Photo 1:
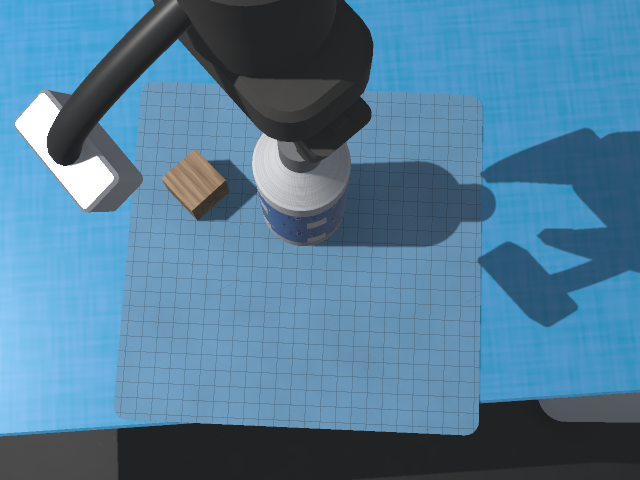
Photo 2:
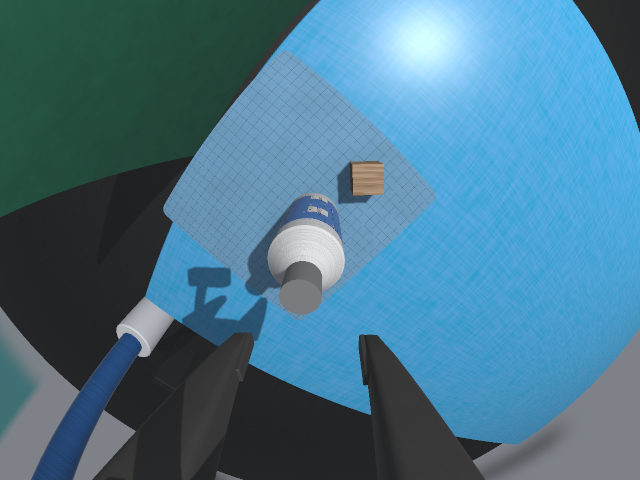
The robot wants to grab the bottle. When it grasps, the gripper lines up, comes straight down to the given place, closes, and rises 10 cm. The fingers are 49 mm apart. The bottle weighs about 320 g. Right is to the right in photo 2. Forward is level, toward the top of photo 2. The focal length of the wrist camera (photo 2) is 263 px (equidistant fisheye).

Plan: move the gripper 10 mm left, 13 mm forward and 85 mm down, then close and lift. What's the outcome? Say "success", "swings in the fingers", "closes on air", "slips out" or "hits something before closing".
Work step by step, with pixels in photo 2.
Open fingertips: (266, 242) and (333, 241)
Their height above the table: 141 mm
Way in: clear.
Between the pads: nothing. They close 5 mm to the side of it.
Answer: closes on air

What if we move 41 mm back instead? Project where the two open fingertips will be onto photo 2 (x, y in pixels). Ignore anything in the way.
(264, 388) and (351, 390)

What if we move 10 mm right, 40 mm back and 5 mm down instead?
(282, 382) and (368, 382)

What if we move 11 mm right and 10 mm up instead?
(271, 355) and (384, 354)

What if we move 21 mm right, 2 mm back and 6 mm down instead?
(299, 335) and (399, 332)

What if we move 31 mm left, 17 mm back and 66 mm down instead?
(236, 290) and (303, 292)

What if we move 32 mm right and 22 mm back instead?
(321, 371) and (414, 366)

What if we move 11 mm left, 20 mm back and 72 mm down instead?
(264, 290) and (331, 291)

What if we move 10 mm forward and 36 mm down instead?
(265, 281) and (353, 281)
